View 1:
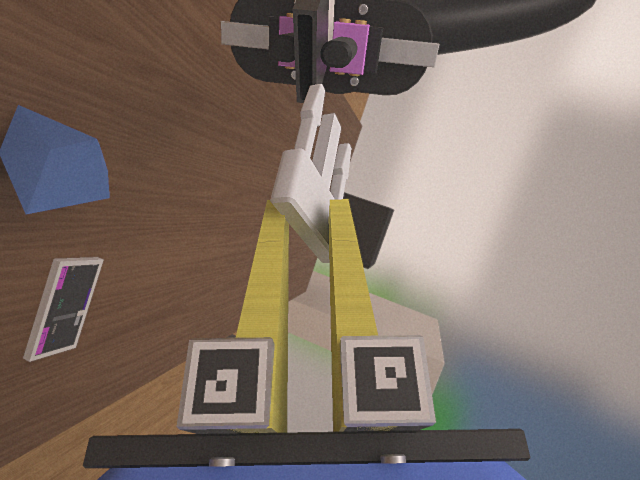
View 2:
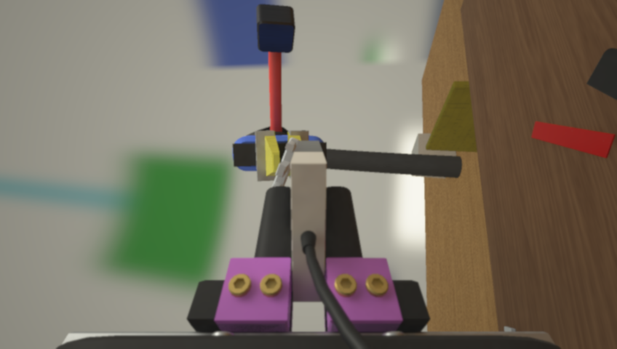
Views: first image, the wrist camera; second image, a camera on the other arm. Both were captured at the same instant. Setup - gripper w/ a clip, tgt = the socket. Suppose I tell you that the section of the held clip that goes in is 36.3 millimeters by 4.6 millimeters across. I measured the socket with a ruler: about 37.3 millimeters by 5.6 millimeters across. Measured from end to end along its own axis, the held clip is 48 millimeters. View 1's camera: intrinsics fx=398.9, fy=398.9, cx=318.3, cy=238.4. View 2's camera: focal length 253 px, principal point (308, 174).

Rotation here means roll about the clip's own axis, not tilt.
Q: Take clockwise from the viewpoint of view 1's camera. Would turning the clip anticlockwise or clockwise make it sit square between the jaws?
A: Clockwise
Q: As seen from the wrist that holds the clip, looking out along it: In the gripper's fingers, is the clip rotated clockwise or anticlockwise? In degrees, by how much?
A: 22 degrees anticlockwise
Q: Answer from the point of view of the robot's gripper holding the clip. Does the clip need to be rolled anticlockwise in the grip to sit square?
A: No
